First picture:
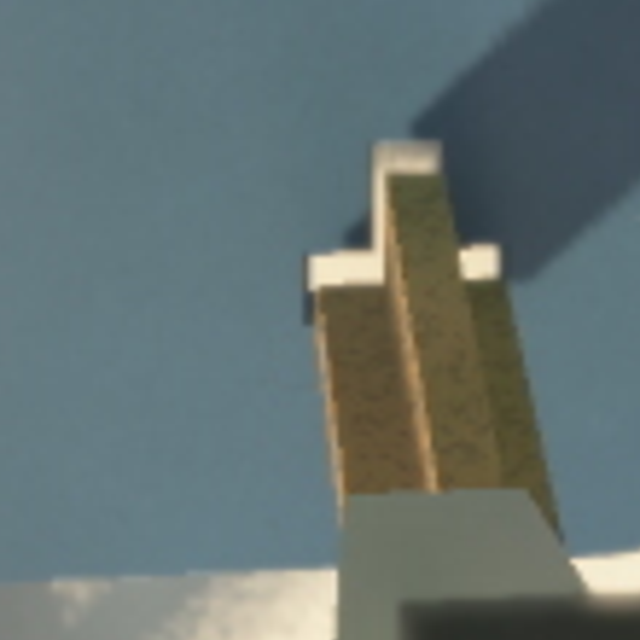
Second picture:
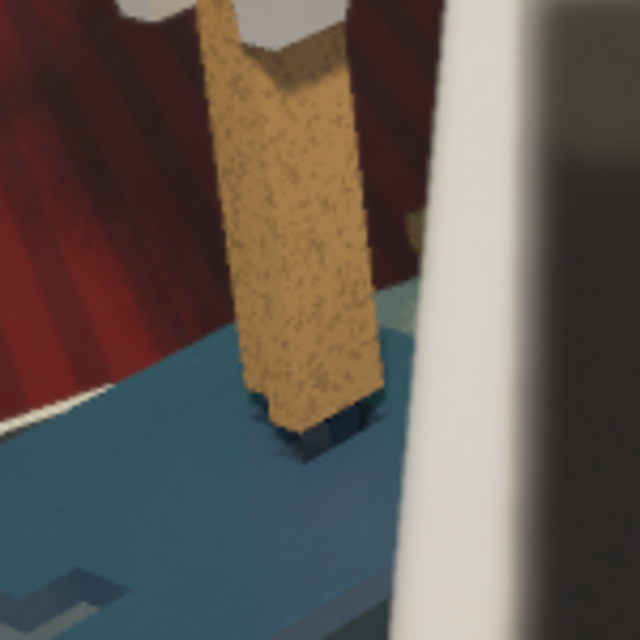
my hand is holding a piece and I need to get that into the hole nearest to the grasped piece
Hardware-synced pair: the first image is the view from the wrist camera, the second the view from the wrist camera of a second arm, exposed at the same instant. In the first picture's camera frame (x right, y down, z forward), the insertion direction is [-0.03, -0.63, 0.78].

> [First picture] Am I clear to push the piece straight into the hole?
Yes. It's lined up and straight, so slide it straight in.
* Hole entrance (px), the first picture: (406, 233)
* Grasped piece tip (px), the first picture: (412, 255)
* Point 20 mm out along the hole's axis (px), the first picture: (438, 414)
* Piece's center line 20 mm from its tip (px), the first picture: (444, 441)
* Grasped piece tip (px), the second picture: (299, 394)
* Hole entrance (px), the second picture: (302, 421)
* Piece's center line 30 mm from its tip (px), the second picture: (263, 101)
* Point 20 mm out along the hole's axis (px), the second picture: (279, 229)
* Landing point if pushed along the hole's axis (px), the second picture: (302, 421)
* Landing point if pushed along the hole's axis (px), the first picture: (408, 232)
